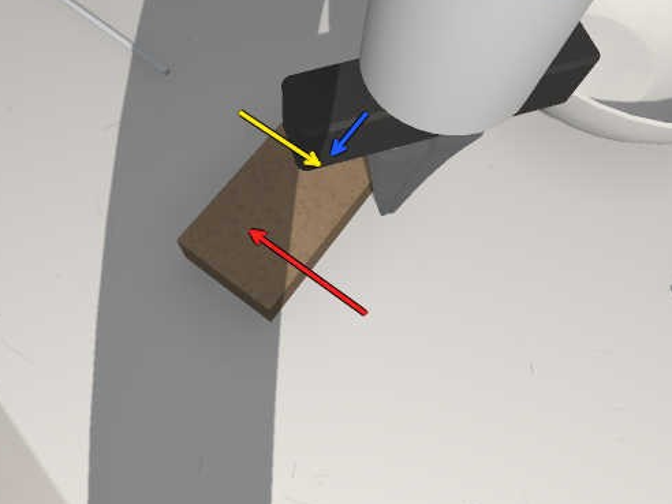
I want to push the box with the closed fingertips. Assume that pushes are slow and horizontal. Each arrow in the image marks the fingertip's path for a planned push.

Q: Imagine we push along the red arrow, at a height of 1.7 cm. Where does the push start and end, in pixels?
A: From (364, 312) to (251, 231)

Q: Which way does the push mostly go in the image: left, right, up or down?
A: left

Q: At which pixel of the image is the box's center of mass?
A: (291, 201)

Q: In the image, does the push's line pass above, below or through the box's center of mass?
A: Below it

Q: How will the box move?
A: It slides, and turns clockwise by about 30° (seen from above).
